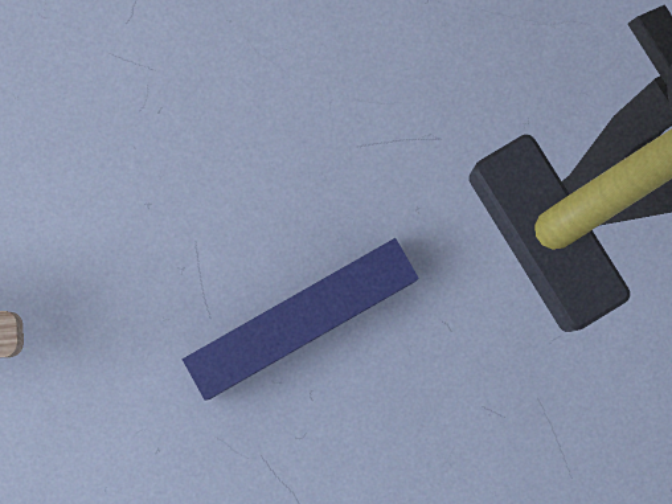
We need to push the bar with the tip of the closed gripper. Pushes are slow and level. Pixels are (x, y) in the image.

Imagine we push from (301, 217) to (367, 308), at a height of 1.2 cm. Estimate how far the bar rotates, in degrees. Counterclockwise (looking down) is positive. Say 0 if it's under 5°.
-30
